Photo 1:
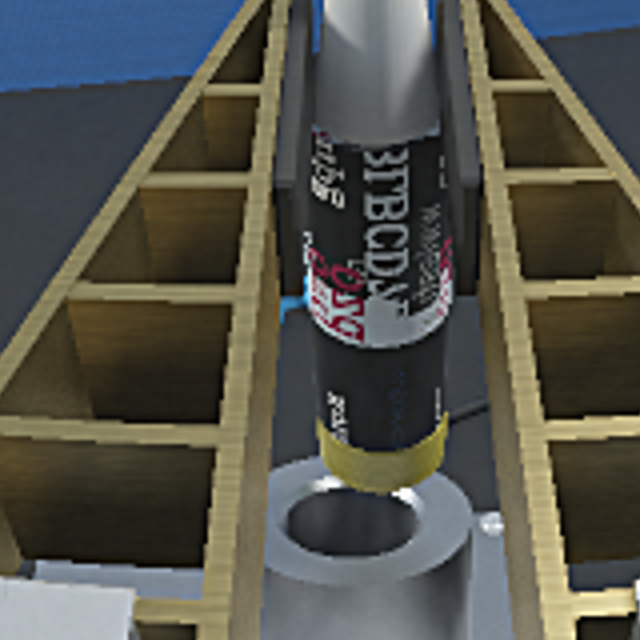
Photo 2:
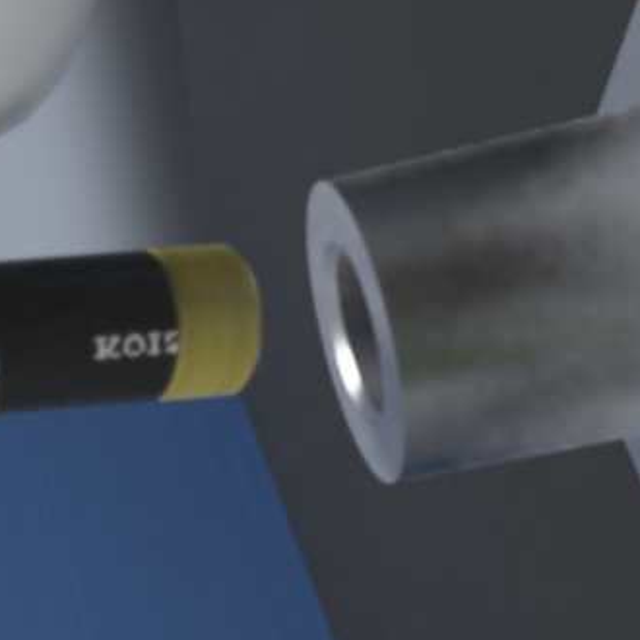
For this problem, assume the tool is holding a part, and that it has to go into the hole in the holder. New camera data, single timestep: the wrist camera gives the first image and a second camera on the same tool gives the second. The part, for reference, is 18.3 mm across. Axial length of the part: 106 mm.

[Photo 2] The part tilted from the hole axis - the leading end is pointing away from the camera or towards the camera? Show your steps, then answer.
If it were straight, the part would be seen about 82° from end-on
It's seen about 65° from end-on
Its back end leans 82 - 65 = 17° towards the camera, so its leading end points away from the camera
=> away
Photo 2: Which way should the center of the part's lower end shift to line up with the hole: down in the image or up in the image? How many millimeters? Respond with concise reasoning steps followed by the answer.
Leading end at (230, 318), hole at (351, 332)
Gap along the axis ≈ 12.9 mm
Pushed straight in, it lands at (341, 294)
Its miss has a component of 39.6 px up in the image
Scale that way ≈ 8.41 px/mm
Offset = 39.6 / 8.41 = 4.7 mm
=> down, 4.7 mm
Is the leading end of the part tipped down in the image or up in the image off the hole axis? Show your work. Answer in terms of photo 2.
Leading end at (230, 318)
20 mm back along its center line: (70, 332)
If it were straight, that would be at (64, 355)
The difference has a component of 20.8 px up in the image
At about 8.19 px/mm, that's 20.8 / 8.19 = 2.5 mm
Its back end leans asin(2.5 / 20) = 7° that way, so its leading end points down in the image
=> down
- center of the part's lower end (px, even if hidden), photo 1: (382, 449)
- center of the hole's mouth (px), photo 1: (351, 515)
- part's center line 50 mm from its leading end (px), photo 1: (377, 192)
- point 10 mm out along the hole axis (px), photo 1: (350, 461)
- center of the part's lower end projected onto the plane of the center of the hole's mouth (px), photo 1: (383, 518)
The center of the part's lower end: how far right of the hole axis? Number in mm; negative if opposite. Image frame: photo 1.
4.7
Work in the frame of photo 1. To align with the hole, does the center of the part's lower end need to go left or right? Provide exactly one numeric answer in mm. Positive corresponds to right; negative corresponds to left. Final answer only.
-4.7
